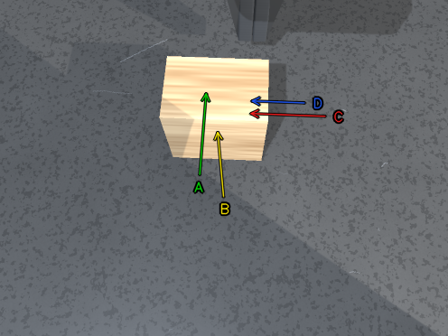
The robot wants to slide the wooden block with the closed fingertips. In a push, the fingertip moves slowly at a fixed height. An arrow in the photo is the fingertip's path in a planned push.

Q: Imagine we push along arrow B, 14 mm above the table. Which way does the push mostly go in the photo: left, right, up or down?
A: up

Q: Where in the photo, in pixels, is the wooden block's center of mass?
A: [217, 112]

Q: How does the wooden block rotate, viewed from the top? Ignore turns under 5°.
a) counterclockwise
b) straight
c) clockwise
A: b
